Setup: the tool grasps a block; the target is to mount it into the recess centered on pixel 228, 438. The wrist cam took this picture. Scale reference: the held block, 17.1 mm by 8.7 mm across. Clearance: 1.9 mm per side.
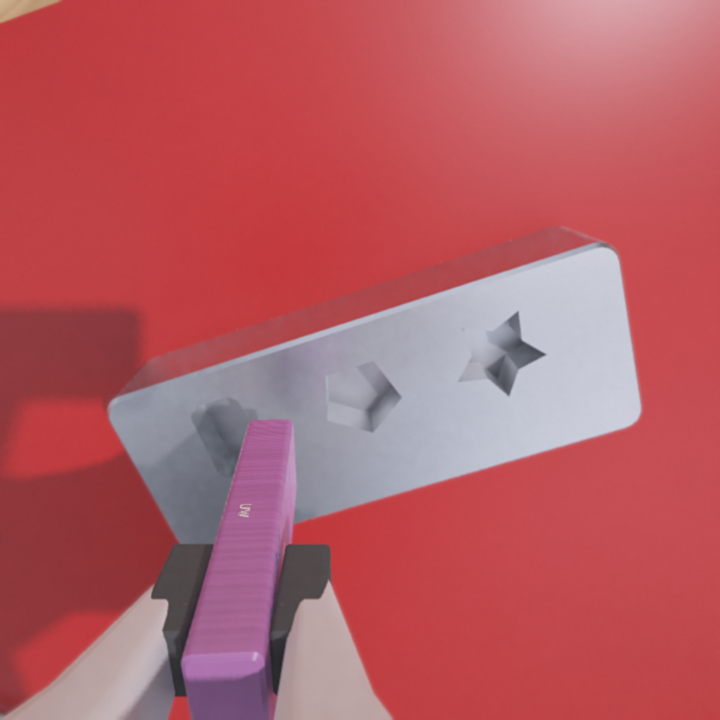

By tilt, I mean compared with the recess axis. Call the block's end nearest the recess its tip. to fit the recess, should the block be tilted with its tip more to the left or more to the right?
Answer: right
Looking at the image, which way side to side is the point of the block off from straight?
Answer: Left
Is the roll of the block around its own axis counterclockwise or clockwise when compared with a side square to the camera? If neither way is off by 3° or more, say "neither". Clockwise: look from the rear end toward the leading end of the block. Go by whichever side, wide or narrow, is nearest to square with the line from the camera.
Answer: Counterclockwise
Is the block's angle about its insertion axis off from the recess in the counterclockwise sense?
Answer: No.
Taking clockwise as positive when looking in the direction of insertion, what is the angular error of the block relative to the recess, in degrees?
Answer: 18.3°
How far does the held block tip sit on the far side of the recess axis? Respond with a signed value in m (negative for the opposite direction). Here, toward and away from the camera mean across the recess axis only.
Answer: -0.0122
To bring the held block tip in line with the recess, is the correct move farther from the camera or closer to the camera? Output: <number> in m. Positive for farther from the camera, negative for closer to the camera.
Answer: 0.0122
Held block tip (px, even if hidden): (273, 455)
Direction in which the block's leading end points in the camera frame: [-0.06, -0.37, 0.93]
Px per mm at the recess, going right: 4.2
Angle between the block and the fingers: 3.4°
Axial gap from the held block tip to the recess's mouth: 0.0207 m
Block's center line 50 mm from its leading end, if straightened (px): (217, 696)
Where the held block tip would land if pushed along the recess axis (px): (284, 408)
